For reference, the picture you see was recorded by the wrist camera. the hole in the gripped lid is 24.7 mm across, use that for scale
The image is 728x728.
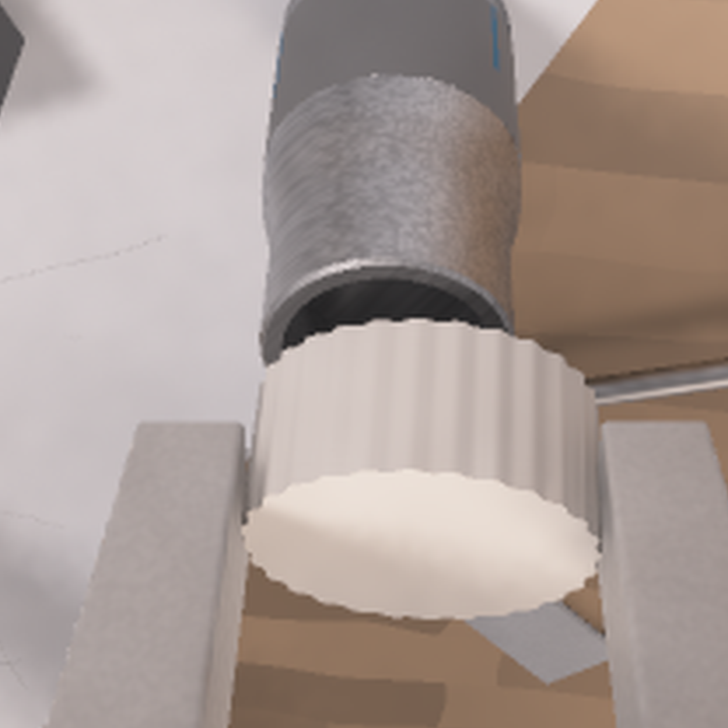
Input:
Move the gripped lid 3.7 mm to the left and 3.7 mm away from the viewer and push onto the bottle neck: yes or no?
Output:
No. That move goes the wrong way. Tilt the gripped lid's tail end 3° to the right and 11° toward the viewer, pivoting on its leading end. Shift the gripped lid 3.7 mm to the left and 3.7 mm toward the viewer. Then guide it straight on.
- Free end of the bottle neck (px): (387, 351)
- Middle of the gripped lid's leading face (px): (427, 406)
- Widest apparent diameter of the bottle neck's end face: 246 px
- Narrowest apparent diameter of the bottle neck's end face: 163 px
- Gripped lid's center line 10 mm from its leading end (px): (421, 514)
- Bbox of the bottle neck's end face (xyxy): [264, 265, 510, 429]
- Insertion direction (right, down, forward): [0.00, -0.59, 0.81]
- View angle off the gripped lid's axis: 63°
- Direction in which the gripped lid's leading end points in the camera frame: [0.05, -0.73, 0.68]
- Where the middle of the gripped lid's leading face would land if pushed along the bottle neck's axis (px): (427, 378)
